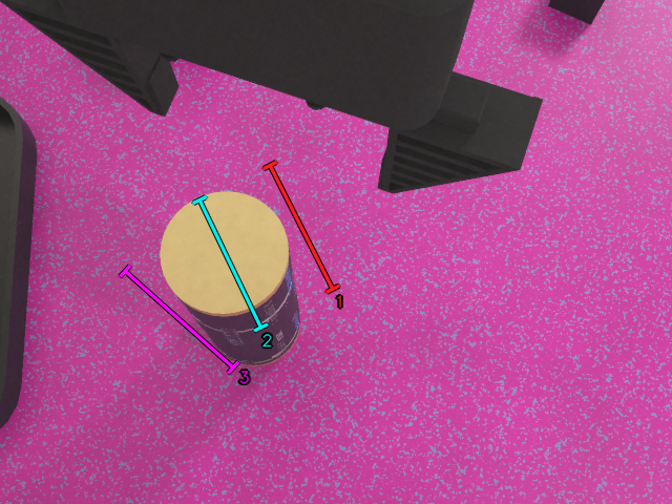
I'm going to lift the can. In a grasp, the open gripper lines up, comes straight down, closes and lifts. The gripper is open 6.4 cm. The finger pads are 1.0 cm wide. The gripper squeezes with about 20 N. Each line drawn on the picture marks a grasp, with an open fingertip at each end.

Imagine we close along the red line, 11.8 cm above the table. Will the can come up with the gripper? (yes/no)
no
